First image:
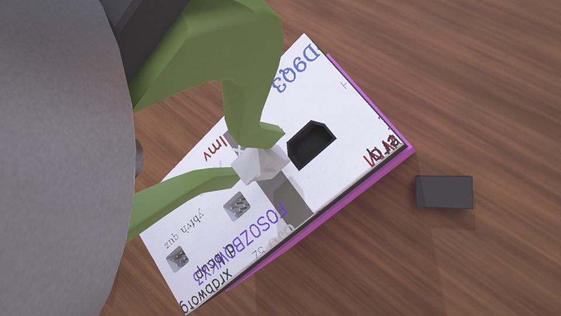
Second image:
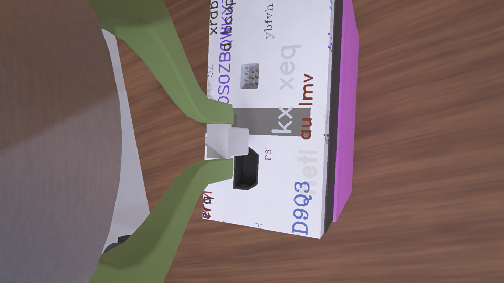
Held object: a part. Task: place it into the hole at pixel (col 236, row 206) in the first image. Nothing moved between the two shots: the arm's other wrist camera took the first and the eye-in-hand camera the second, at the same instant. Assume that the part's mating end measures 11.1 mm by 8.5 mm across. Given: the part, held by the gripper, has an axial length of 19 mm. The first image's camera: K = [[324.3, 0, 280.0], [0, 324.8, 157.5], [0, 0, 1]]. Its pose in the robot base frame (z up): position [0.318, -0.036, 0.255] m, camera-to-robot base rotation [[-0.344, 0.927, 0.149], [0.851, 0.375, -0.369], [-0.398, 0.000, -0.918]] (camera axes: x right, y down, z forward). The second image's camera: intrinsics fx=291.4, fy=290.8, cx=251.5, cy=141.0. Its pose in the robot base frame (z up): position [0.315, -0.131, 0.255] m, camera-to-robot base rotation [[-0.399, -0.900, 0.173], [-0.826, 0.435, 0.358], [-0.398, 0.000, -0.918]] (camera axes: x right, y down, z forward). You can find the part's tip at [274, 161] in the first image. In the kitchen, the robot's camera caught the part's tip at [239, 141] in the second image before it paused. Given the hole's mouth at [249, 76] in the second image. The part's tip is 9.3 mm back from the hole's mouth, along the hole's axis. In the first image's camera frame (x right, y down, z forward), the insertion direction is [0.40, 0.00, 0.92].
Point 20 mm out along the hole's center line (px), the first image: [208, 214]
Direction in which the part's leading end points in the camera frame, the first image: [0.40, 0.00, 0.92]
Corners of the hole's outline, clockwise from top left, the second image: [241, 64], [259, 62], [258, 88], [240, 89]
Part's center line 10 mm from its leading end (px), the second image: [228, 141]
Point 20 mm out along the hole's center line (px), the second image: [228, 65]
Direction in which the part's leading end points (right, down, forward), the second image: [0.40, 0.00, 0.92]
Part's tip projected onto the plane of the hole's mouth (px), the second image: [248, 141]
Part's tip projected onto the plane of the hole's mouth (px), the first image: [284, 161]

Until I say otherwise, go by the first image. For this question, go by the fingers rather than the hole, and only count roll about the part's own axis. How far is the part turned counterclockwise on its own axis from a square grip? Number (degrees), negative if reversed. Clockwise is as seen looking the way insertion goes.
-1.1

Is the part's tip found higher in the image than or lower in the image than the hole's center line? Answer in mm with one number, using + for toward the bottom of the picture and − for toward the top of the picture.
-15

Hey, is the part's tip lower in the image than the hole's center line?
No

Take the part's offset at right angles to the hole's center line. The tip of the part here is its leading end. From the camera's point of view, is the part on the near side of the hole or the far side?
The near side.

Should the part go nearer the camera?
No
